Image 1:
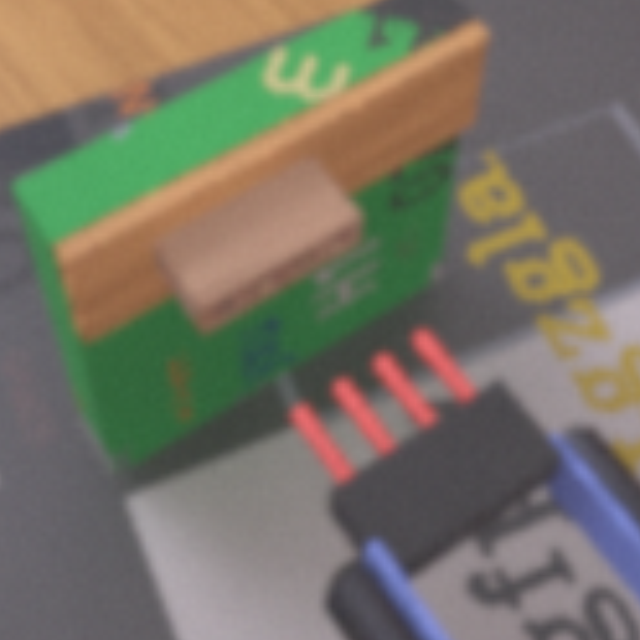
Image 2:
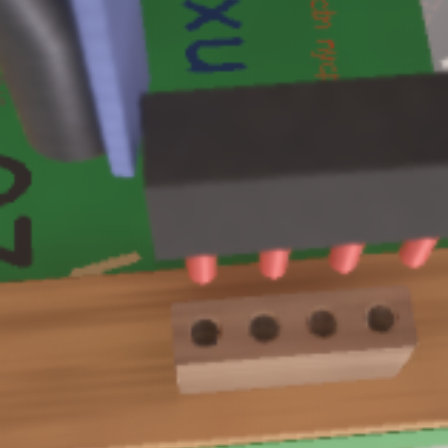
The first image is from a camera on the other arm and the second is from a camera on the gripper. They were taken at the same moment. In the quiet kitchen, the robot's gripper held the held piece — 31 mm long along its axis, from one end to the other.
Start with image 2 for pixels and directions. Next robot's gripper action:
It's lined up and straight, so slide it straight in.
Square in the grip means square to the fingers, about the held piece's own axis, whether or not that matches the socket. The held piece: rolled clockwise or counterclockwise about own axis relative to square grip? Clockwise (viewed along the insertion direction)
counterclockwise
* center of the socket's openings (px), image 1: (283, 274)
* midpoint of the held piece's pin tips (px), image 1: (360, 373)
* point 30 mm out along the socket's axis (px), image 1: (386, 409)
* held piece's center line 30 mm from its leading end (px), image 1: (475, 522)
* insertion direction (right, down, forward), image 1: [-0.56, -0.65, 0.52]
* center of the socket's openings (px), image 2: (293, 324)
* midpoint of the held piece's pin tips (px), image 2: (308, 262)
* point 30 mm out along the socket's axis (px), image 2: (314, 234)
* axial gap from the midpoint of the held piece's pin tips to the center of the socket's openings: 22.5 mm
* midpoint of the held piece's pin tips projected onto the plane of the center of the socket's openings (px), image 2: (293, 325)
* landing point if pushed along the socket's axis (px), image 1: (283, 273)
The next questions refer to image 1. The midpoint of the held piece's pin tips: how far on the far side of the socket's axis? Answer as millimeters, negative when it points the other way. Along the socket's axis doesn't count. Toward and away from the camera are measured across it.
-0.1
